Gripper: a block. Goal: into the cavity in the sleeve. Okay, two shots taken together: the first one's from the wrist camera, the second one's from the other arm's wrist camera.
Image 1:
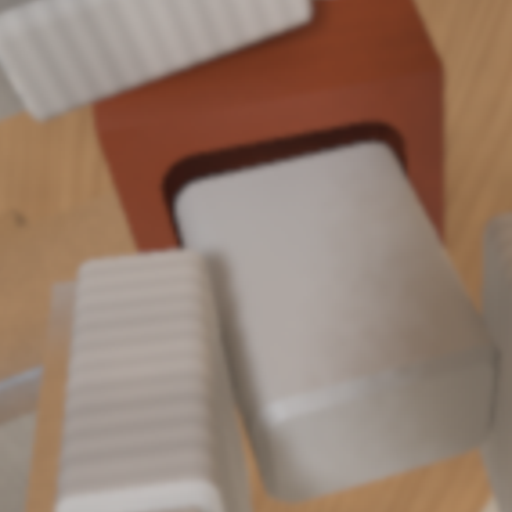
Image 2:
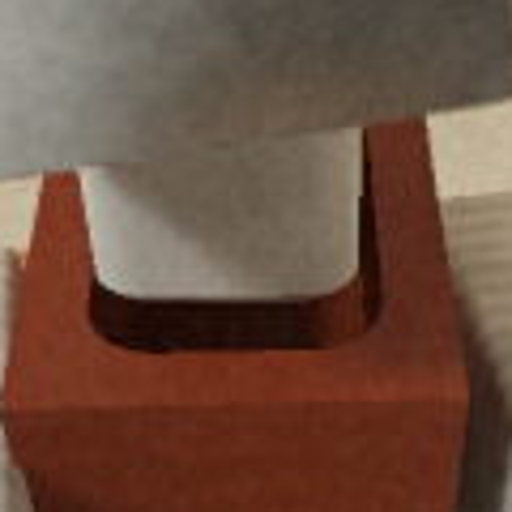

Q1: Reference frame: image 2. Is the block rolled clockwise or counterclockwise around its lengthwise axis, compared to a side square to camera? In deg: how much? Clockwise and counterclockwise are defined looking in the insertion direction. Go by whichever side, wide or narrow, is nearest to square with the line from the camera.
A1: Clockwise, 5°
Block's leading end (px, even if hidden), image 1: (289, 214)
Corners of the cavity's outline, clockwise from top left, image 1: (151, 161), (404, 113), (410, 244), (190, 289)
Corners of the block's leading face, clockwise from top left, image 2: (152, 127), (338, 125), (339, 299), (113, 301)
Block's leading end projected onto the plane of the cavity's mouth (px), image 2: (237, 220)
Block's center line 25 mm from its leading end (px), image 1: (376, 415)
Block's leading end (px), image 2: (236, 205)
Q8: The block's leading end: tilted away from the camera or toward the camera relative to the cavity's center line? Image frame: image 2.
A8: Toward
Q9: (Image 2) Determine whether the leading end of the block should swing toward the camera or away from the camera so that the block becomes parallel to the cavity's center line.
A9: Away
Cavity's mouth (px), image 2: (237, 215)
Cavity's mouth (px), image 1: (291, 206)
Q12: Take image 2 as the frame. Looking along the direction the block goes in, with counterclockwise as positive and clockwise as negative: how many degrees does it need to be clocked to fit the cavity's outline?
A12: 2°
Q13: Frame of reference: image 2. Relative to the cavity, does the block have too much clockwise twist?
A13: Yes.
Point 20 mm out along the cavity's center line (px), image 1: (337, 366)
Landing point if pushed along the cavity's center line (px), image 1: (287, 207)
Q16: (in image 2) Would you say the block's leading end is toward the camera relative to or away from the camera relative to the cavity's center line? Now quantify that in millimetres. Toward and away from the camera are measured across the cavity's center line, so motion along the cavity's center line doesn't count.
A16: Toward, 0.4 mm
